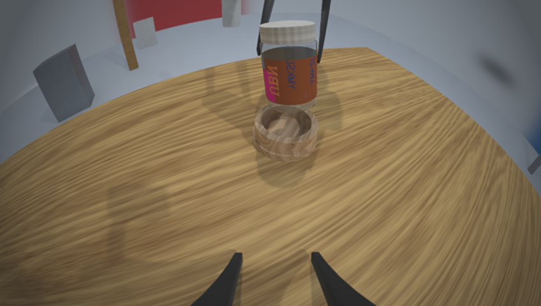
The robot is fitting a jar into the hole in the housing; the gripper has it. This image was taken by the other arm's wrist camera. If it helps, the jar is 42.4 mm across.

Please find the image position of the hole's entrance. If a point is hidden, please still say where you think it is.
(286, 119)
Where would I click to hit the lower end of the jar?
(291, 101)
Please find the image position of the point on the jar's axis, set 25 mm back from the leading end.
(290, 74)
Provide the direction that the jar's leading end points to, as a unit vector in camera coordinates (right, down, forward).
[0.09, 0.74, 0.67]
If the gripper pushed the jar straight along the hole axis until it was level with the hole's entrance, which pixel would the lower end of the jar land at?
(289, 122)
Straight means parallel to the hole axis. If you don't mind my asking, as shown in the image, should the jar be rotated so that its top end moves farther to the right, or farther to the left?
Its top end should move 8° farther to the right.
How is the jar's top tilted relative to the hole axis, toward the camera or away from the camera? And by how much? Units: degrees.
away, 4 degrees
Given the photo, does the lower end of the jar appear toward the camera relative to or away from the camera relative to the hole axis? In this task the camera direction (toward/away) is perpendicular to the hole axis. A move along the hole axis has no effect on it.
toward
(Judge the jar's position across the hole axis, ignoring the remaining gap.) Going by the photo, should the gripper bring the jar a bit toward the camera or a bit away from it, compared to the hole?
A bit away from the camera, 3 mm.
